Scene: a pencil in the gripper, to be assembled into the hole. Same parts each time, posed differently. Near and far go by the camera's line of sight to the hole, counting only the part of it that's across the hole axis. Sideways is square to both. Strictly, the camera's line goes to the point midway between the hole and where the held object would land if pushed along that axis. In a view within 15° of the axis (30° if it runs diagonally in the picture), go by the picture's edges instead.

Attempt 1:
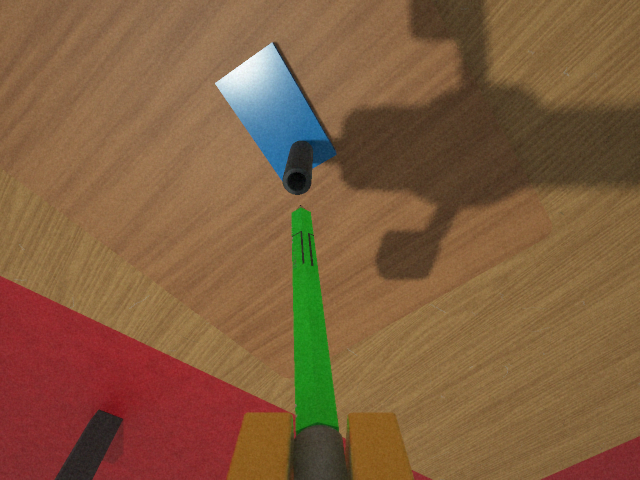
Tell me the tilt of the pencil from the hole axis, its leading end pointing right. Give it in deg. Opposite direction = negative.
-5
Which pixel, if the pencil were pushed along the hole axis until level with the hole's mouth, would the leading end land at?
(302, 186)
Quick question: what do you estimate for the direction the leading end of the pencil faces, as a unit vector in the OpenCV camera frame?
[-0.08, -0.51, 0.86]

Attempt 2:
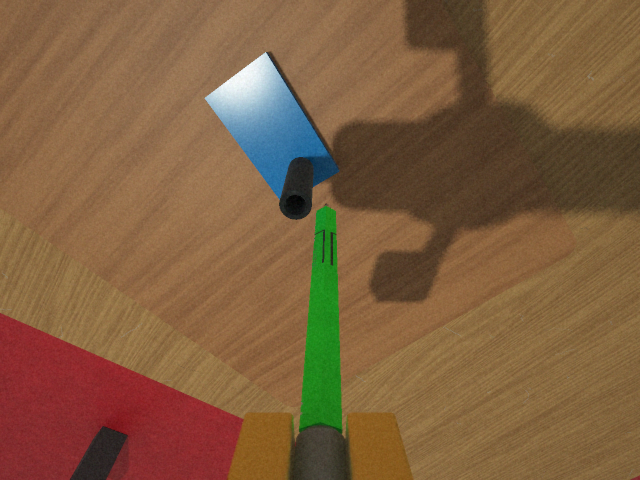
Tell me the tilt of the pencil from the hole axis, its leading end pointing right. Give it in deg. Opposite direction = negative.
+1
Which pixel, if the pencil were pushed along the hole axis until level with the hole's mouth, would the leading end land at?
(326, 204)
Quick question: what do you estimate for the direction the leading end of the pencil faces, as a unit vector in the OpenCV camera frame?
[0.03, -0.52, 0.86]

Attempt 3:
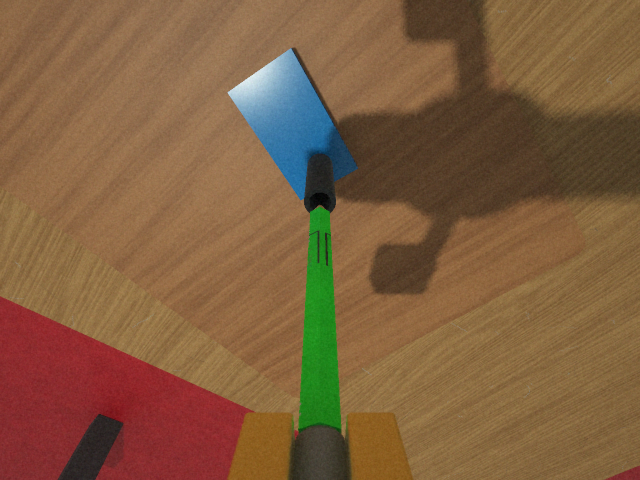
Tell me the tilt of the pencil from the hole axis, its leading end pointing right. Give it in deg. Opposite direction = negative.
0
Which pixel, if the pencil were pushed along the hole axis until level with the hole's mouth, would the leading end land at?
(320, 202)
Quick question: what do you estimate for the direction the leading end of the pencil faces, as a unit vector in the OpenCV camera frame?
[0.00, -0.51, 0.86]

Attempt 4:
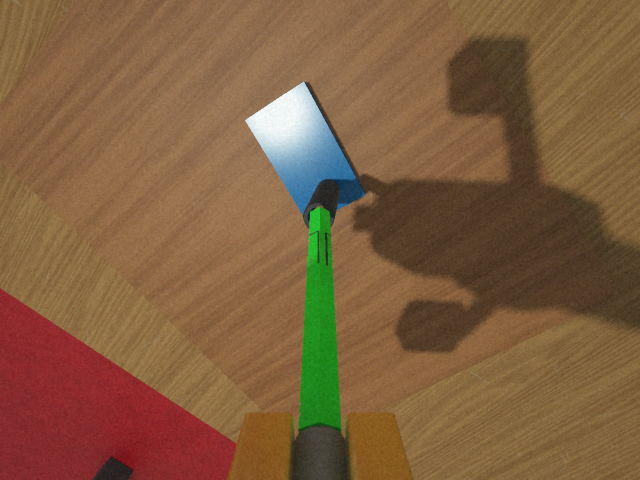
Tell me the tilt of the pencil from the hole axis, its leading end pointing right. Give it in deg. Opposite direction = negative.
-9
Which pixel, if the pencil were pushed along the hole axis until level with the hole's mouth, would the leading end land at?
(320, 203)
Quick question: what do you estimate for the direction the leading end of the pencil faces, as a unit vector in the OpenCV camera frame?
[0.00, -0.51, 0.86]

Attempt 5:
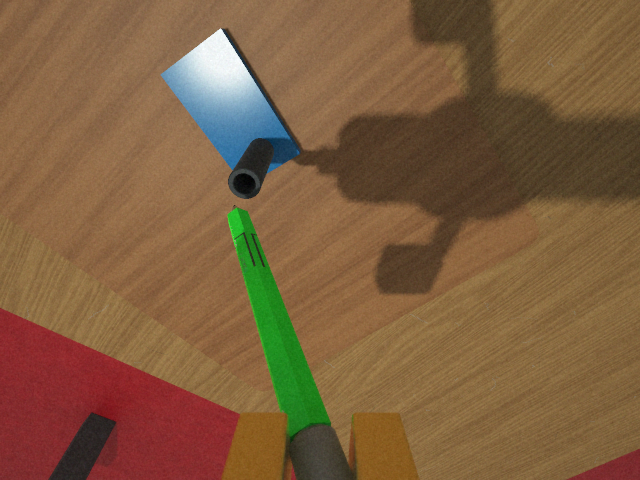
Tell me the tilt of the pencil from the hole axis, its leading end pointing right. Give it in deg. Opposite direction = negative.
-18
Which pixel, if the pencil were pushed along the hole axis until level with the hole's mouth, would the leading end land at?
(239, 196)
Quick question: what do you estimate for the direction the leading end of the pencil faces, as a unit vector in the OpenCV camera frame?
[-0.34, -0.50, 0.79]

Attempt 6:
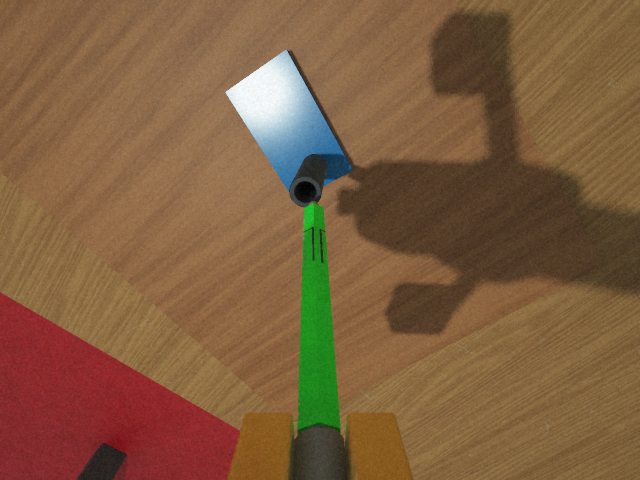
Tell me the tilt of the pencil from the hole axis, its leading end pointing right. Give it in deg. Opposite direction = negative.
-7
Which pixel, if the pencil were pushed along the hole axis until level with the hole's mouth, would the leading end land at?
(314, 199)
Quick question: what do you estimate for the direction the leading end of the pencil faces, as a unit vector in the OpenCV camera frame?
[-0.03, -0.53, 0.85]

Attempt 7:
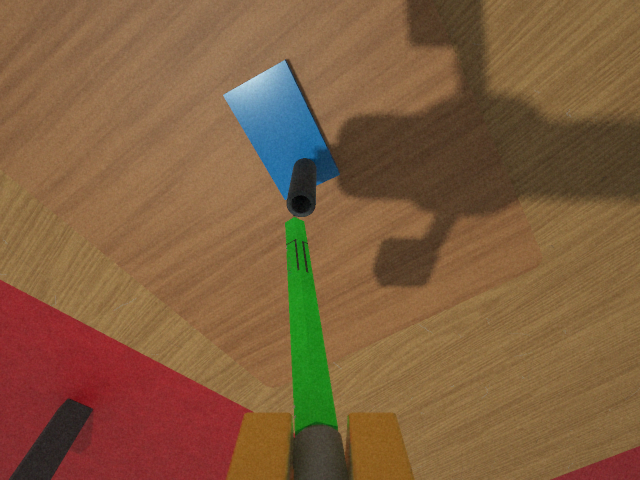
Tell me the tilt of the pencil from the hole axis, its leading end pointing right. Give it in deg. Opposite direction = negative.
-6
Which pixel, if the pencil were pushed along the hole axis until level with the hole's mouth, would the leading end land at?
(296, 200)
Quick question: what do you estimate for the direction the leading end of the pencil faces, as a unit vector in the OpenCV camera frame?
[-0.11, -0.47, 0.88]

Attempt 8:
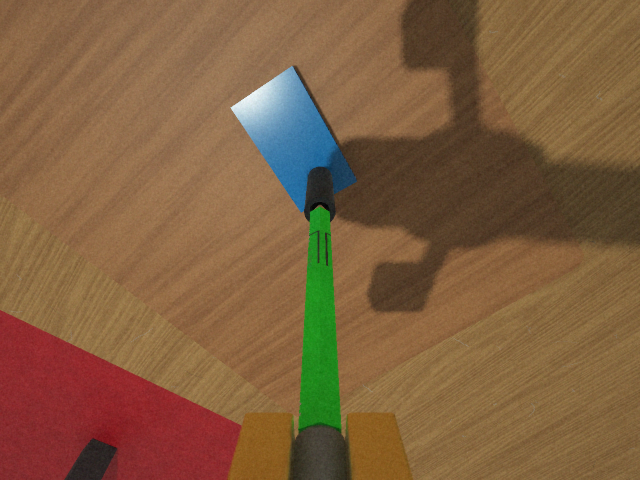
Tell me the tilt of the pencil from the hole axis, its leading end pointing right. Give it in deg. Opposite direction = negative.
0
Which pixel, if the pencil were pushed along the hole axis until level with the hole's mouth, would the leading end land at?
(320, 202)
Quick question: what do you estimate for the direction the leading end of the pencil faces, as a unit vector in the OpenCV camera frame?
[0.00, -0.51, 0.86]
